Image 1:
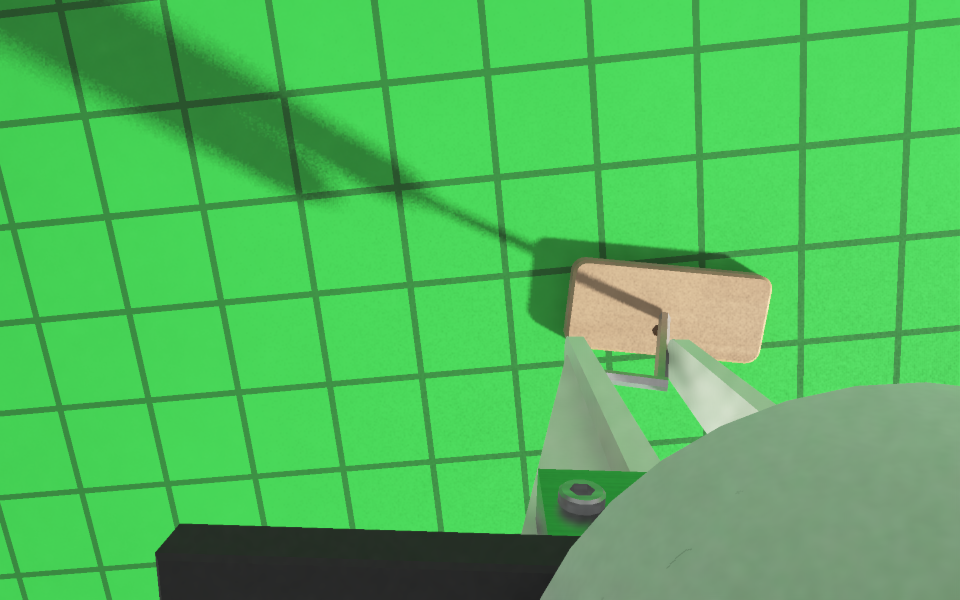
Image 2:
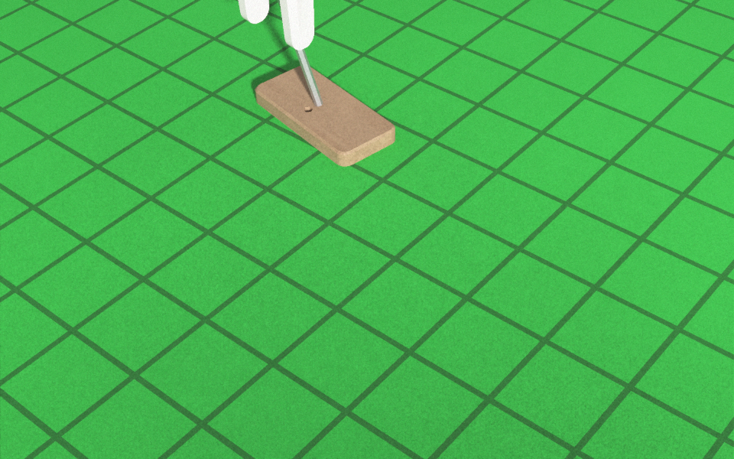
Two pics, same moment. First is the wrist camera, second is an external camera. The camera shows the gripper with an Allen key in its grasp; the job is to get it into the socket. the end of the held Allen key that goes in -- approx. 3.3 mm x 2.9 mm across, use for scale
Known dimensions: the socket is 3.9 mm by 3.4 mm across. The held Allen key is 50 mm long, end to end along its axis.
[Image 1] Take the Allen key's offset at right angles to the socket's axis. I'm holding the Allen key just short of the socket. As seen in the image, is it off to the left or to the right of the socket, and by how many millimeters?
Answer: To the right, 1.6 mm
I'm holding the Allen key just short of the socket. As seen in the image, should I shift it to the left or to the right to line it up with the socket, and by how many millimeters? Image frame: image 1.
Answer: To the left, 1.6 mm
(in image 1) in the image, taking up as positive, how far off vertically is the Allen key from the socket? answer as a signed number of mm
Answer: +4.5 mm
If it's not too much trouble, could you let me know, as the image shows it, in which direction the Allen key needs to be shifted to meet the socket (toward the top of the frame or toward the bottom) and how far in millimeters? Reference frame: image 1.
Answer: Toward the bottom of the frame, 4.5 mm
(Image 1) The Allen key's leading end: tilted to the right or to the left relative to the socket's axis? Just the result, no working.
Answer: right
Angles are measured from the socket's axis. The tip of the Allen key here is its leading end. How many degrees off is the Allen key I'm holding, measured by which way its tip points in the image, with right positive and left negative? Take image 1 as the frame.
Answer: 15°
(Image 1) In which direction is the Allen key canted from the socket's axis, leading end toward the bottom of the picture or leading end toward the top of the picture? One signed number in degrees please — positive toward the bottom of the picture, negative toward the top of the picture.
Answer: -5
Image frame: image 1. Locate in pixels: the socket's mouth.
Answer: [658, 330]
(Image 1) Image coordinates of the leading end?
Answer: [664, 316]
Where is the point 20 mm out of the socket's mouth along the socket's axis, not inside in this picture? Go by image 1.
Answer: [676, 349]
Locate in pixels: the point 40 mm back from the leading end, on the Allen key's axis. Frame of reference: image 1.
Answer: [661, 369]
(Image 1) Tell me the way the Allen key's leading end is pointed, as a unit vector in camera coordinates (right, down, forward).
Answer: [0.28, -0.30, 0.91]
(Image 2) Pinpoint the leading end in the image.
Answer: [319, 104]
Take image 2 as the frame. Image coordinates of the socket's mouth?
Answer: [308, 109]
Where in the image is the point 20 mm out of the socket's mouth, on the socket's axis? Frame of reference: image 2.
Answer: [304, 66]
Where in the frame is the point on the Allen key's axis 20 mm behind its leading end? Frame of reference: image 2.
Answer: [303, 60]
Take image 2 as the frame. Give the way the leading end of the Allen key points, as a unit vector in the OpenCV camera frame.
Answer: [0.28, 0.79, 0.54]
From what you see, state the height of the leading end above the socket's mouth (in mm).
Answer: 0.5 mm
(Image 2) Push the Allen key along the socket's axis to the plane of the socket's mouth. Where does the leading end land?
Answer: [319, 106]
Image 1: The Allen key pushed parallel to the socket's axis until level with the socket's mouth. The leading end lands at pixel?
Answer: [664, 316]
